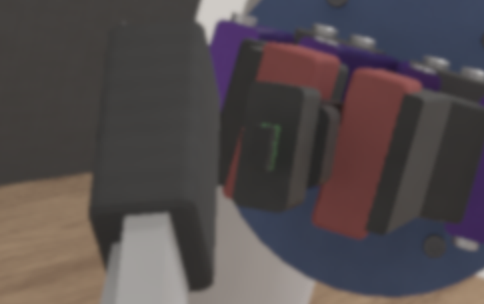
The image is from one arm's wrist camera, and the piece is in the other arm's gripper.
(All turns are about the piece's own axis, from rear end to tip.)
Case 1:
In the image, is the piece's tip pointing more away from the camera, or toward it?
toward
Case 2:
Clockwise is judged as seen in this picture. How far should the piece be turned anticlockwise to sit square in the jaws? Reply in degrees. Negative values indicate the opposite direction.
-7.2
